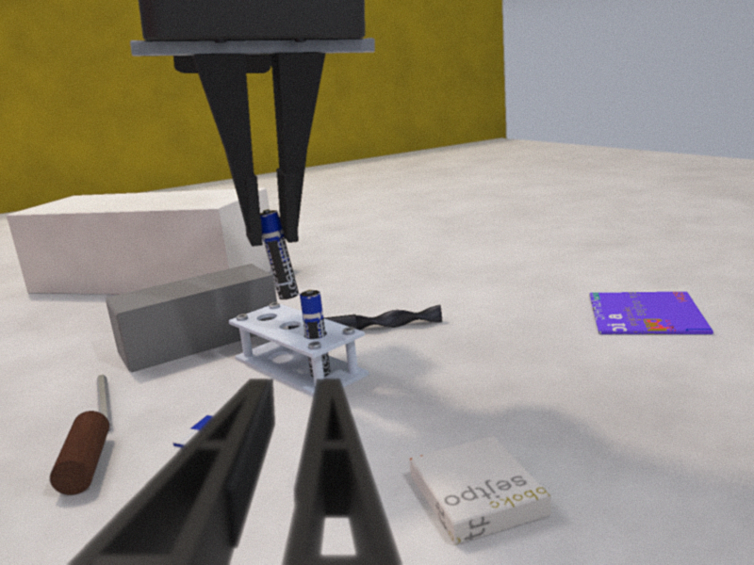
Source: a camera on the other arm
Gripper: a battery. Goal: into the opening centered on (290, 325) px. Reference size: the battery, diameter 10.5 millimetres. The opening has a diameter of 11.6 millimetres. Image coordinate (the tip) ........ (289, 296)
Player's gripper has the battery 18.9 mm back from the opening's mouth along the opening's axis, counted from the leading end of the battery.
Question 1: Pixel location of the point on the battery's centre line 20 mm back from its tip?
(279, 259)

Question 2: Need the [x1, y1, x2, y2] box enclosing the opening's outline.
[279, 321, 301, 329]

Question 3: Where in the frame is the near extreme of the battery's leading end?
(289, 299)

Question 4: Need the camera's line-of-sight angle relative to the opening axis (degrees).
69.2

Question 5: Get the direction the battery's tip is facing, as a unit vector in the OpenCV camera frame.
[0.21, 0.94, 0.28]

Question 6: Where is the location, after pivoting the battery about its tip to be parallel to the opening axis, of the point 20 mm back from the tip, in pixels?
(283, 258)

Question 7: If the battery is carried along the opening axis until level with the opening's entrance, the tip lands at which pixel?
(294, 331)

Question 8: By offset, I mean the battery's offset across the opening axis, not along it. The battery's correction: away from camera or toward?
Away from the camera.

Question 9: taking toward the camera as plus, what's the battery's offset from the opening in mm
+8.9 mm

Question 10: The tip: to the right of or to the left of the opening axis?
right

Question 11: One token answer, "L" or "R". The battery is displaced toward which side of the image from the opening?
R

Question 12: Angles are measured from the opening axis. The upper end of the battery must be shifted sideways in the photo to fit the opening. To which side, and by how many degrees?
Right, 6.4°
